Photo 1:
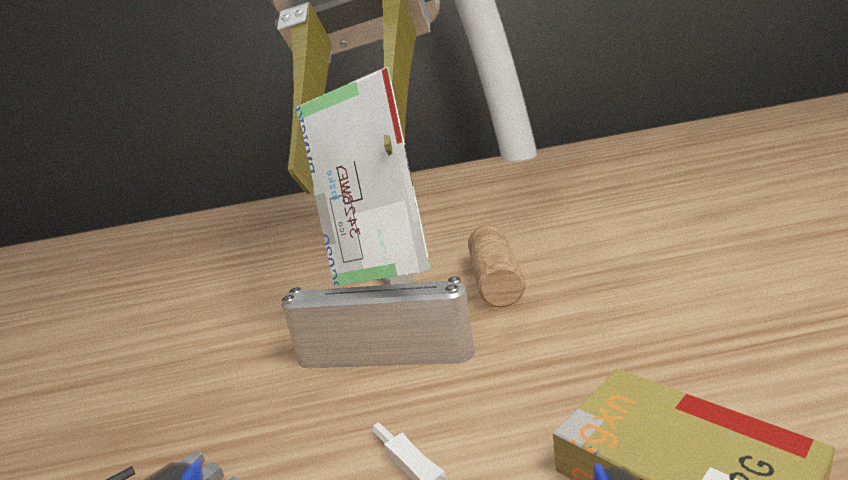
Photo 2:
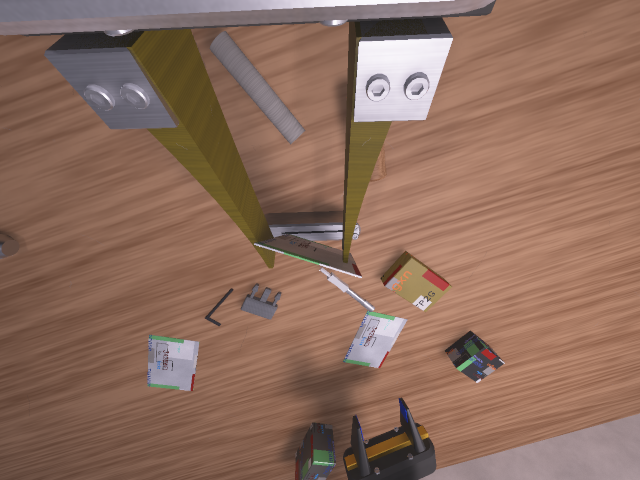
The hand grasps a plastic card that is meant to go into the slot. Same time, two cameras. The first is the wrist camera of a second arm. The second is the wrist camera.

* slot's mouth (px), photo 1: (379, 290)
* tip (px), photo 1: (379, 278)
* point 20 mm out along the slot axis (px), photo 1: (370, 251)
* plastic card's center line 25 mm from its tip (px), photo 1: (367, 223)
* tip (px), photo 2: (319, 243)
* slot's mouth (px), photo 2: (314, 232)
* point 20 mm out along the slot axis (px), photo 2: (315, 241)
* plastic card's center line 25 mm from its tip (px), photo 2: (317, 247)
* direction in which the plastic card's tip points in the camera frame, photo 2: [0.04, -0.08, 1.00]
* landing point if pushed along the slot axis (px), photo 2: (318, 239)
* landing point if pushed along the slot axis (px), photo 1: (383, 297)
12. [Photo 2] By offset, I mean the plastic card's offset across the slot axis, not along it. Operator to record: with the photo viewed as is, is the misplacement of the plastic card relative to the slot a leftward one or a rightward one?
Rightward
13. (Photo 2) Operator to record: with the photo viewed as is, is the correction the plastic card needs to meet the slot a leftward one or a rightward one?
Leftward
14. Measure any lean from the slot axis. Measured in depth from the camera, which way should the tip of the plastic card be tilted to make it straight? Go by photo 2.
Toward the camera
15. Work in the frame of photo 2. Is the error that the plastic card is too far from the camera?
Yes
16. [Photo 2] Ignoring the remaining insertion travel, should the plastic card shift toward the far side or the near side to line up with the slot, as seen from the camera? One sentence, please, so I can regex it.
It should shift toward the near side.
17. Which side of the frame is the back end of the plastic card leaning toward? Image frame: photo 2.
Left
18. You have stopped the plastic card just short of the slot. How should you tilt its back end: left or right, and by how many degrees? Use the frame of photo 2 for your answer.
Right, 4.8°
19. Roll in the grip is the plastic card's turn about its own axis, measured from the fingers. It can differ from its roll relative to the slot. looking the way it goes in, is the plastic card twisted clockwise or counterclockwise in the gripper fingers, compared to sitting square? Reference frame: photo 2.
clockwise
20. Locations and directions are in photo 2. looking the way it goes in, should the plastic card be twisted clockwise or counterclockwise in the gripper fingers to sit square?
counterclockwise
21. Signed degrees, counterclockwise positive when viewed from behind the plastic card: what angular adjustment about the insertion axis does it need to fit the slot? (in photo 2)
+18.1
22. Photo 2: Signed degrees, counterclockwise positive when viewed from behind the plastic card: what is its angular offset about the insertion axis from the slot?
-18.1
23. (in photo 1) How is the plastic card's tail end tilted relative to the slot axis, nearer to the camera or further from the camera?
further
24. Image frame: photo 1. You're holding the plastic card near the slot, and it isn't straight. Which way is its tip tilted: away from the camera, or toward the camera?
toward
